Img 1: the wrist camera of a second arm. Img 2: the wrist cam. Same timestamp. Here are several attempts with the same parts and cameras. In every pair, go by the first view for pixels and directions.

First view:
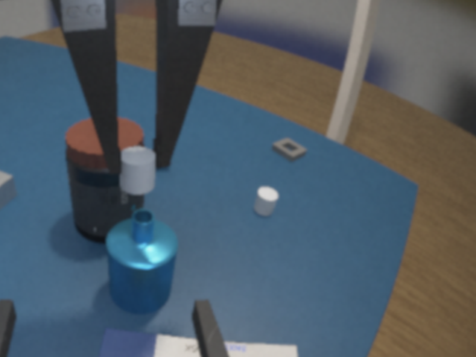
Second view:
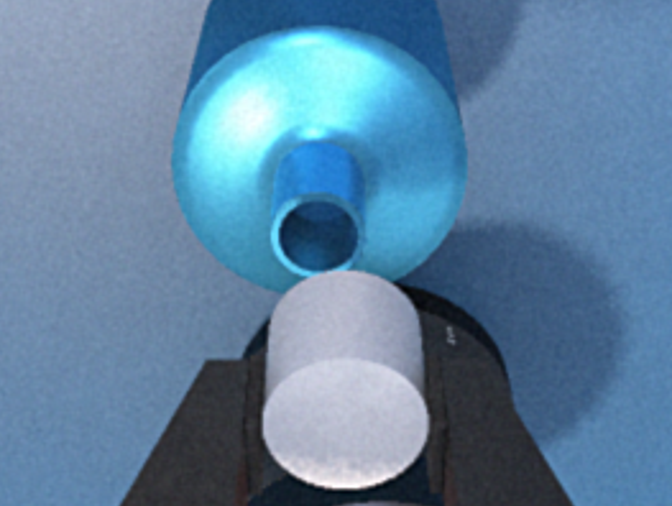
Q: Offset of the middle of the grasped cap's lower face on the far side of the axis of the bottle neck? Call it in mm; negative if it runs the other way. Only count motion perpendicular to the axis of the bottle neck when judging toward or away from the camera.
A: +0.6
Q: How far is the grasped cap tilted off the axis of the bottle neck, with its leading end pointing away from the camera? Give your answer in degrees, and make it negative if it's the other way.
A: -2

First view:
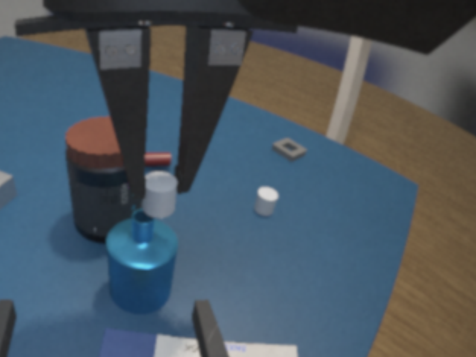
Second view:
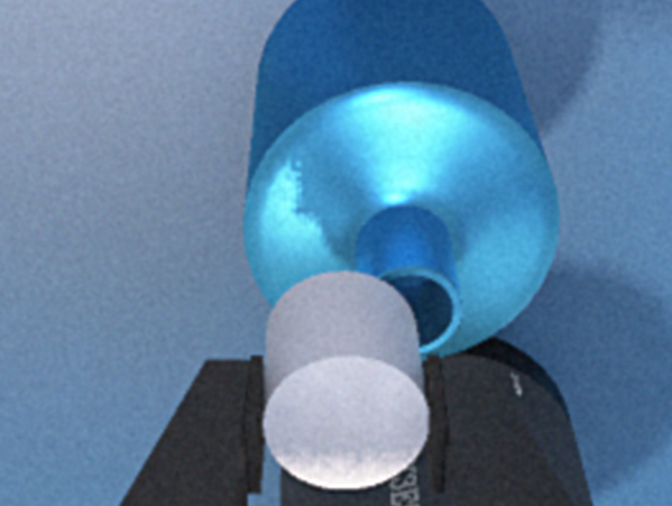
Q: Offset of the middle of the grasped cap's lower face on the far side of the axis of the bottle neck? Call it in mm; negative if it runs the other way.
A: +2.4
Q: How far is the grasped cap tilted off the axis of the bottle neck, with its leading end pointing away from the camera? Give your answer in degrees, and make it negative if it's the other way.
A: 0

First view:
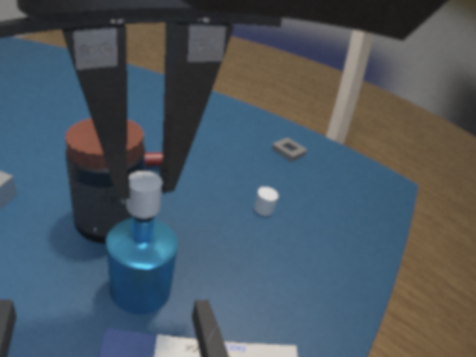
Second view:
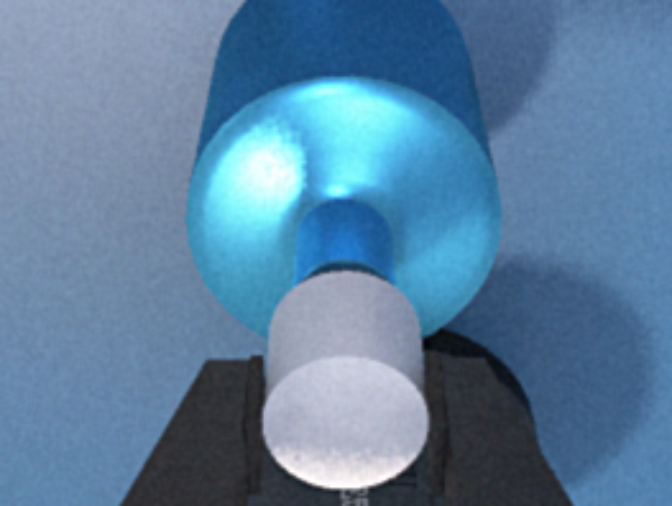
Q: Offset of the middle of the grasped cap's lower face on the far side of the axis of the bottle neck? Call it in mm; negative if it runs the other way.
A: 0.0
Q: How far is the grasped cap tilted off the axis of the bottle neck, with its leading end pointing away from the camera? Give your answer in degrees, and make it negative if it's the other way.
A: 0

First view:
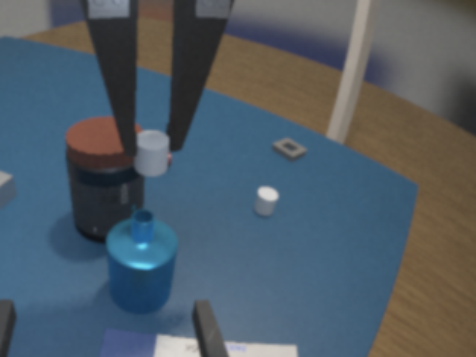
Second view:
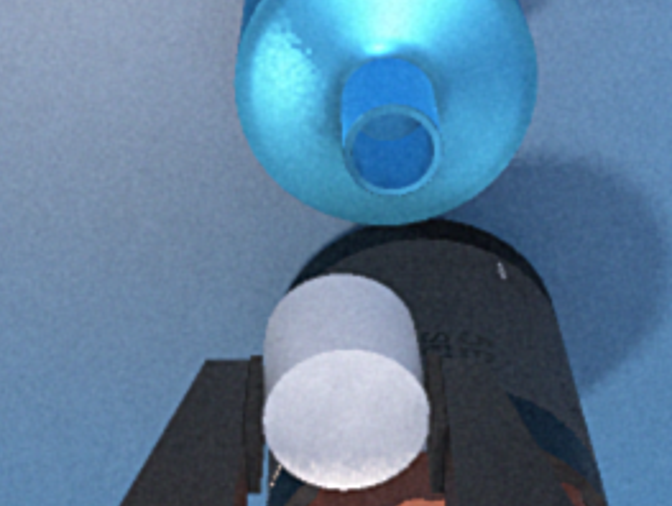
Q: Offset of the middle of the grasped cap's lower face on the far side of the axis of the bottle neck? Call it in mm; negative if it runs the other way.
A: +15.5
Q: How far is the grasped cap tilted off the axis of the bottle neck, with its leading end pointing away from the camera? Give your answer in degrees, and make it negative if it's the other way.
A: +4

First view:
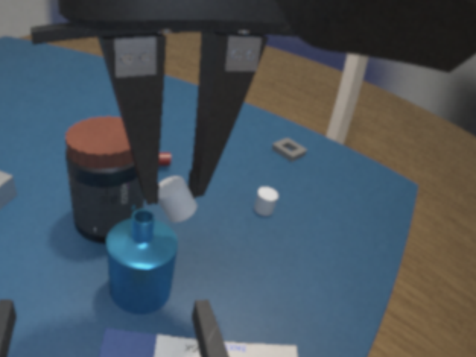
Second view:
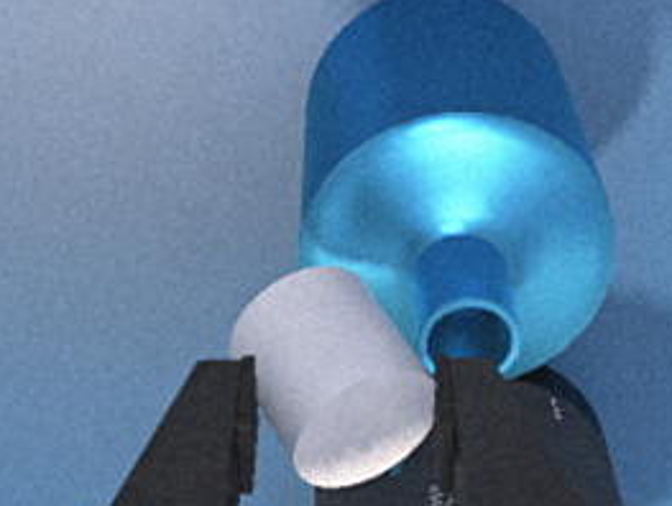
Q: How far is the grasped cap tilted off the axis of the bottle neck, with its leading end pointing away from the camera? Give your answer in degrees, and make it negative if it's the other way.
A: -3

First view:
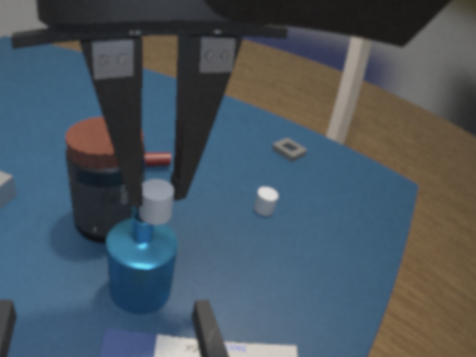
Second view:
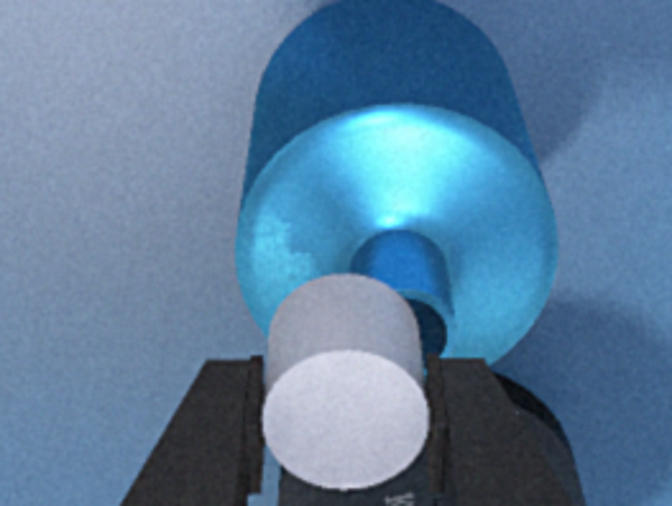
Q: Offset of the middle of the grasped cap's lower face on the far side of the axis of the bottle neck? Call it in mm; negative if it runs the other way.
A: +2.4
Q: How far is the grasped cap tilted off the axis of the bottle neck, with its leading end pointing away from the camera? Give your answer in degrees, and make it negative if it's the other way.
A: +1
